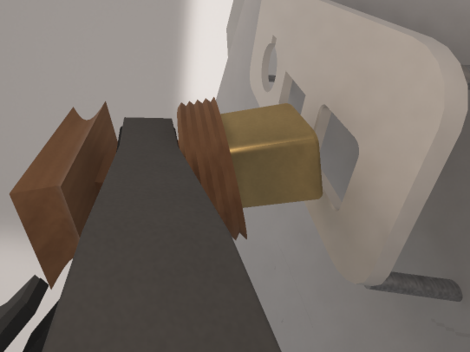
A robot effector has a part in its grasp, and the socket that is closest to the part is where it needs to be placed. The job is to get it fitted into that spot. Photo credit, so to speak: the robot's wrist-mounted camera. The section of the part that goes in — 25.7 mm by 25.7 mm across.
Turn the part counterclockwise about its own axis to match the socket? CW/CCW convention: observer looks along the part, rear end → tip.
No
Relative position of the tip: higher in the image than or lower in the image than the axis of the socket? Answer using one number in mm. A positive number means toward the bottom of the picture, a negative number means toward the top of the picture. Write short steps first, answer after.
Tip at x=304, y=147, socket at x=328, y=154
Gap along the axis ≈ 6.6 mm
Pushed straight in, it lands at x=324, y=149
Its miss has a component of 5.1 px toward the top of the picture
Scale that way ≈ 3.0 px/mm
Offset = 5.1 / 3.0 = 1.7 mm
Answer: -1.7
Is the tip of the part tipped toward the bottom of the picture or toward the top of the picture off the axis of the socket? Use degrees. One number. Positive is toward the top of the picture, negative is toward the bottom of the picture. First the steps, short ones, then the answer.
Tip at x=304, y=147
50 mm back along its center line: x=165, y=166
If it were straight, that would be at x=162, y=133
The difference has a component of 33.5 px toward the bottom of the picture
At about 2.77 px/mm, that's 33.5 / 2.77 = 12.1 mm
Its rear end leans asin(12.1 / 50) = 14° that way, so its tip points toward the top of the picture
Answer: 14
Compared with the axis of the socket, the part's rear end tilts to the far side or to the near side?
Far side
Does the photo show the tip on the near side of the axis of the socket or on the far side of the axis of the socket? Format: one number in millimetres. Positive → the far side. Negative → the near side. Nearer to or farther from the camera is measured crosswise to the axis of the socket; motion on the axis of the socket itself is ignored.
2.6
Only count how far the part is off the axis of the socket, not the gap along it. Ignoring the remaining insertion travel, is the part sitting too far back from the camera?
Yes.
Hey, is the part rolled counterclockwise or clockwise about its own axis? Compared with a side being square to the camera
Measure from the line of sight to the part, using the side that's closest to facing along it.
Clockwise
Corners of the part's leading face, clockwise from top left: x=288, y=101, x=318, y=135, x=323, y=200, x=294, y=156
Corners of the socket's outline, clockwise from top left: x=321, y=102, x=360, y=146, x=336, y=214, x=305, y=160
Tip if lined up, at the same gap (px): x=308, y=152
